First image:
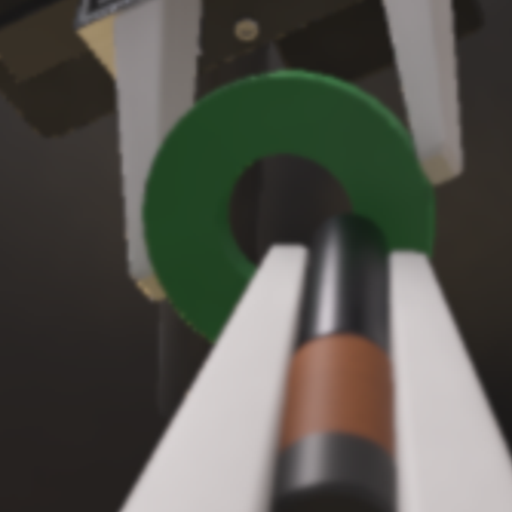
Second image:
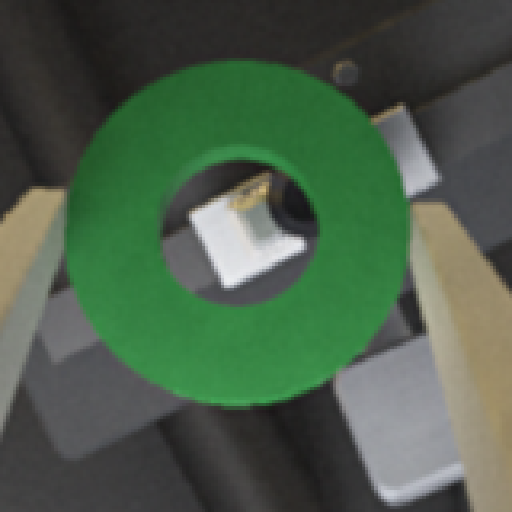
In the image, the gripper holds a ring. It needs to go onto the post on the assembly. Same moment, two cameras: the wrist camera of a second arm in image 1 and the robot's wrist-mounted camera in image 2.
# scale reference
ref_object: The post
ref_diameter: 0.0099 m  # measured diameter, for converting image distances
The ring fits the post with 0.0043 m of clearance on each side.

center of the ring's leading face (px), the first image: [285, 223]
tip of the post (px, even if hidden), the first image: [349, 243]
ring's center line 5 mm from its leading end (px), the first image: [292, 216]
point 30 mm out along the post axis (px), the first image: [354, 169]
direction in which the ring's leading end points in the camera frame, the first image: [-0.08, 0.15, -0.99]
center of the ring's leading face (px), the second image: [240, 234]
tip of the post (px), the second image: [305, 198]
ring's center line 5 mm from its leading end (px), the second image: [238, 226]
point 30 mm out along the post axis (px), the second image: [298, 199]
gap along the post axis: 5.0 mm
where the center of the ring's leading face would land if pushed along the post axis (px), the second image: [243, 233]
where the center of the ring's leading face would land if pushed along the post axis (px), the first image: [282, 237]
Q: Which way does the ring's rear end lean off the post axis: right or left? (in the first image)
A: right
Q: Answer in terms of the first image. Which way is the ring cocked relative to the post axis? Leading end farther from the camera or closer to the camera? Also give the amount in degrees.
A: 10 deg closer
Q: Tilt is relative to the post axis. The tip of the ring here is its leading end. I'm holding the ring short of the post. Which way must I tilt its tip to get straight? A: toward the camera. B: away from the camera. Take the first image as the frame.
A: B
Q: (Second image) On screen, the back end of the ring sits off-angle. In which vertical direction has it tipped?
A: Up
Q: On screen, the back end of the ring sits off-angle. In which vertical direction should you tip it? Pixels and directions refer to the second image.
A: Down
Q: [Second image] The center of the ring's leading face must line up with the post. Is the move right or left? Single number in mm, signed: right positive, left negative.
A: +7.5
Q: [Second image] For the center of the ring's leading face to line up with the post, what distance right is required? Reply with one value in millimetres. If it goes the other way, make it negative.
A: +7.5
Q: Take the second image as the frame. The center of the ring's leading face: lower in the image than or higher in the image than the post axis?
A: lower
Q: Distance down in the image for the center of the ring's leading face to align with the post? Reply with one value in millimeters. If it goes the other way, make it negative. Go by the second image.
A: -4.3
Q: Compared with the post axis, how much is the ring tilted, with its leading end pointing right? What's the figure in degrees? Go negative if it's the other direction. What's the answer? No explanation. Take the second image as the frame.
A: -2
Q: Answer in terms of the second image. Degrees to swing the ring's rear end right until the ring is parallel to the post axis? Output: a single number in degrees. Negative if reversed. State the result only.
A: -2
